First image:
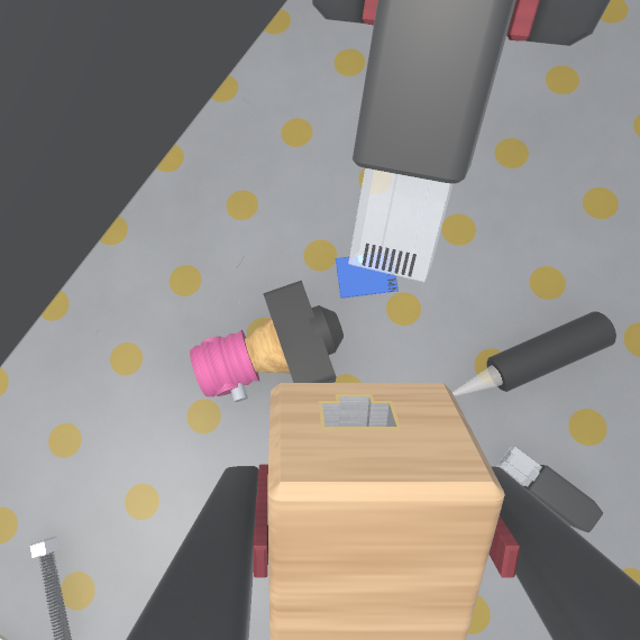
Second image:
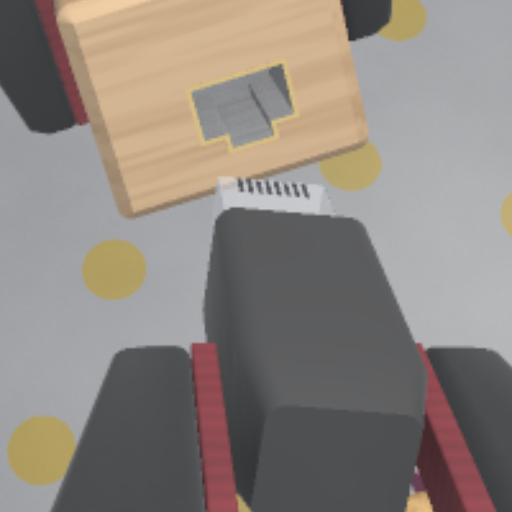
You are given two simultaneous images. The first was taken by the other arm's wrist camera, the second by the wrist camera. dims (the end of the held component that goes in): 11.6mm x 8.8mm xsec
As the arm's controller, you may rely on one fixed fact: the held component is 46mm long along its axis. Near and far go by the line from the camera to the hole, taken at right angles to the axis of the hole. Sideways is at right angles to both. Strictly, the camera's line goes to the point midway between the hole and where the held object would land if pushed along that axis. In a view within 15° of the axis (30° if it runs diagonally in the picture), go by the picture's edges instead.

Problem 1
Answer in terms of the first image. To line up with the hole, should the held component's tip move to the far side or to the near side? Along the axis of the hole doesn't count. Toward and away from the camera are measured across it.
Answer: Near side
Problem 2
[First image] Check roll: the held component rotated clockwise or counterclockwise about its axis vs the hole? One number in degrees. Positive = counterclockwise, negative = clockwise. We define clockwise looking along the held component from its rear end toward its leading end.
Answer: -22
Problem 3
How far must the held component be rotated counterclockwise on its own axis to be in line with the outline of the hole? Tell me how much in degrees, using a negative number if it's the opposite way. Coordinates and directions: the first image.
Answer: +22
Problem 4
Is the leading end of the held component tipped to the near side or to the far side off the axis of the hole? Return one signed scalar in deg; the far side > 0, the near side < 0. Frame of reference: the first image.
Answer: +2
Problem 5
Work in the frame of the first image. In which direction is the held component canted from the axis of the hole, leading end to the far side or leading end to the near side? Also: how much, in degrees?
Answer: Far side, 2°
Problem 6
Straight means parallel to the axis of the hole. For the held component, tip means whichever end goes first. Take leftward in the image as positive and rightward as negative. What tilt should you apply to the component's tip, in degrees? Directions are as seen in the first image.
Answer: -6°
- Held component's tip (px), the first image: x=390, y=266
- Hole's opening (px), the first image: x=358, y=414
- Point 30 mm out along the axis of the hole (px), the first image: x=372, y=250
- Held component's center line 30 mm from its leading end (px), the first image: x=439, y=42
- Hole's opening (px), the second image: x=243, y=102
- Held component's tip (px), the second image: x=266, y=207
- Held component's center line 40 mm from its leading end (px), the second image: x=322, y=418
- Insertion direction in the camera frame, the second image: [-0.13, -0.38, 0.91]
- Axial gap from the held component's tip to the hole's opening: 27.2 mm
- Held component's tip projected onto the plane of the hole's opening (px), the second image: x=221, y=115
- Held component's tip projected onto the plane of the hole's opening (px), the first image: x=375, y=412
